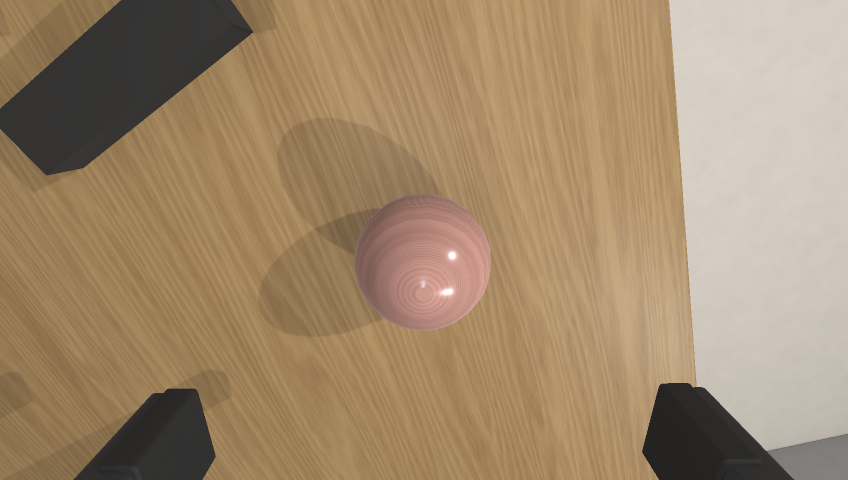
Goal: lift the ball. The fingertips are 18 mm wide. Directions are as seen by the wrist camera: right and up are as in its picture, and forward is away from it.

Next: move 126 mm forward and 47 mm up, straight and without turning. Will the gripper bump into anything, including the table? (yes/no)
no

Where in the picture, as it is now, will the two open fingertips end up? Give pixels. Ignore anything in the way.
(334, 232) and (515, 230)

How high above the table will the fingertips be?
7 mm

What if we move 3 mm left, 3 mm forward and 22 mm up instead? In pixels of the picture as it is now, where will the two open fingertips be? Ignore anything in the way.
(203, 326) and (630, 321)

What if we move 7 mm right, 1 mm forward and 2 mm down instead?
(238, 428) and (673, 423)

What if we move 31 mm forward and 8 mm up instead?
(263, 350) and (591, 346)

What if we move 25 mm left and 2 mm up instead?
(100, 414) and (541, 409)

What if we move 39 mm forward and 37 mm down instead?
(274, 475) and (579, 471)

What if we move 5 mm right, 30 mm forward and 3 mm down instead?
(277, 387) and (606, 384)

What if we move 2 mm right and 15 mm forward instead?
(248, 396) and (622, 392)
